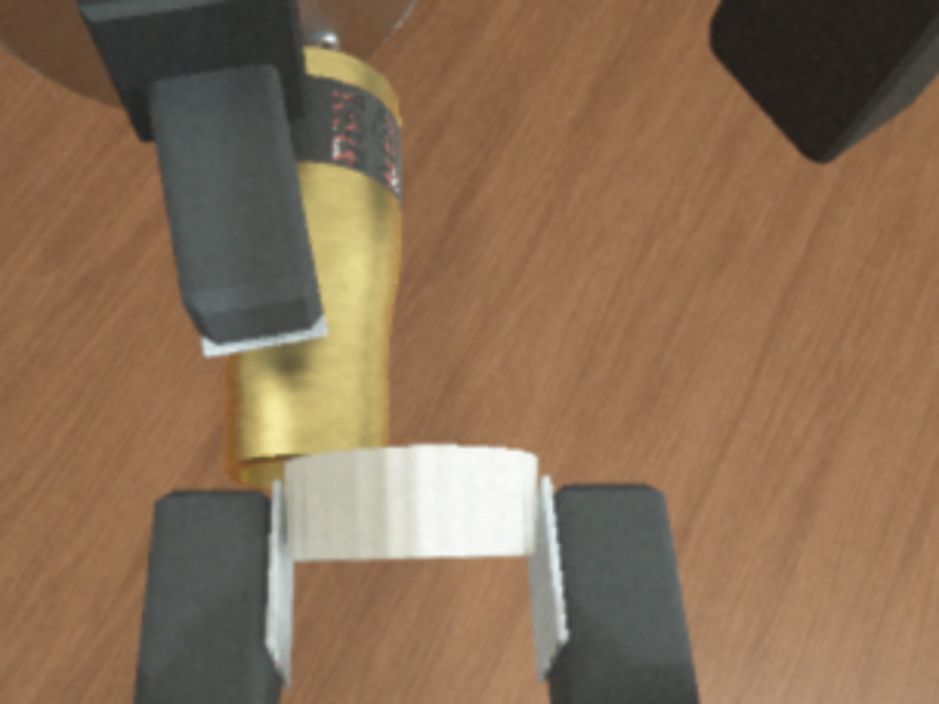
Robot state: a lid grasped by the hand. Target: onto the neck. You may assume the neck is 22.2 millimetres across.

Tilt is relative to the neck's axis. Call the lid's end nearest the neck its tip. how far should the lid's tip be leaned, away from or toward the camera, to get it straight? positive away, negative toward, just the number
+7°
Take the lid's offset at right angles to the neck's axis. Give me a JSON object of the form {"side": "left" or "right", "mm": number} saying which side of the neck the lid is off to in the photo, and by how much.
{"side": "right", "mm": 13}
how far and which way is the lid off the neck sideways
13 mm right
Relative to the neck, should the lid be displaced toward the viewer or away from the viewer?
Away from the viewer
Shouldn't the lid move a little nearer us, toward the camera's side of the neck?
No
